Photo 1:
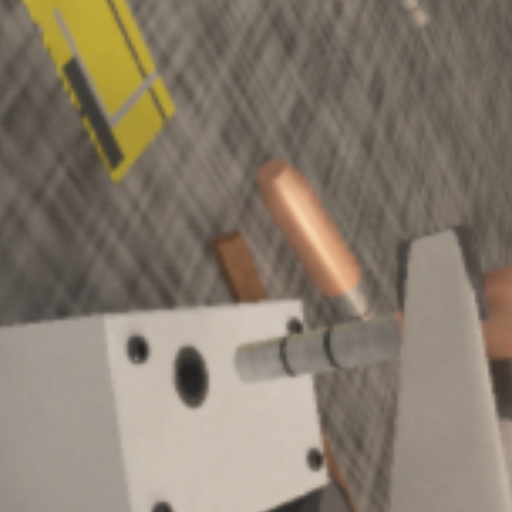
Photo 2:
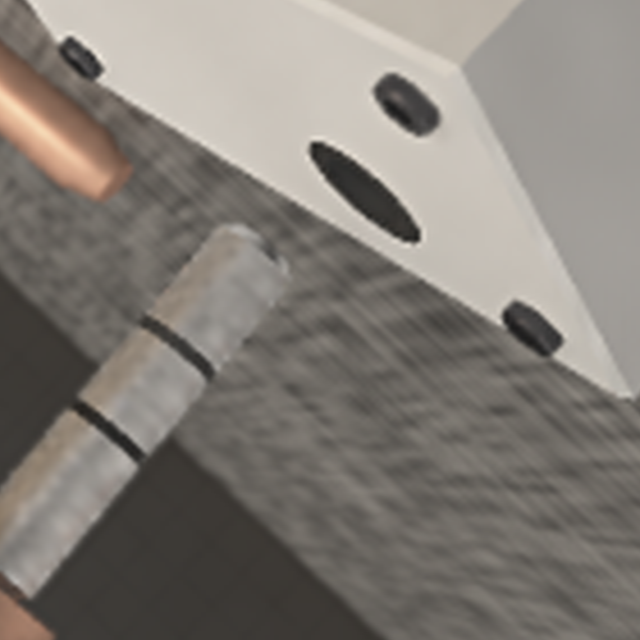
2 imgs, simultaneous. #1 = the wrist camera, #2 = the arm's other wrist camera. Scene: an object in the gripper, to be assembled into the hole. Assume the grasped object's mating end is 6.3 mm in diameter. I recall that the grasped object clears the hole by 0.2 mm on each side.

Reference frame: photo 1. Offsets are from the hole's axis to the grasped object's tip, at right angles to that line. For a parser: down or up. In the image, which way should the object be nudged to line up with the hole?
down
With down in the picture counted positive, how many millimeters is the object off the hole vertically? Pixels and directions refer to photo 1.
-0.9 mm
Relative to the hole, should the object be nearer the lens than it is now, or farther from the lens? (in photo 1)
Nearer
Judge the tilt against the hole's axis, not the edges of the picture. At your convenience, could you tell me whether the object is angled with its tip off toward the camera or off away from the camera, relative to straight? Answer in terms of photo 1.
Away
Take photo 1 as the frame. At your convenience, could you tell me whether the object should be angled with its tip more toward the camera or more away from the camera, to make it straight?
Toward
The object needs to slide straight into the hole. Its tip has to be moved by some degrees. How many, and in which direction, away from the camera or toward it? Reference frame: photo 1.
2 degrees, toward the camera.
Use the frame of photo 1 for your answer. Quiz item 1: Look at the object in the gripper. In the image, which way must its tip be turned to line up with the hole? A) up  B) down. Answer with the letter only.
A
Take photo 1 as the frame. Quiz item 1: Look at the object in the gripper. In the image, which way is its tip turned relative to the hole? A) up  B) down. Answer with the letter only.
B
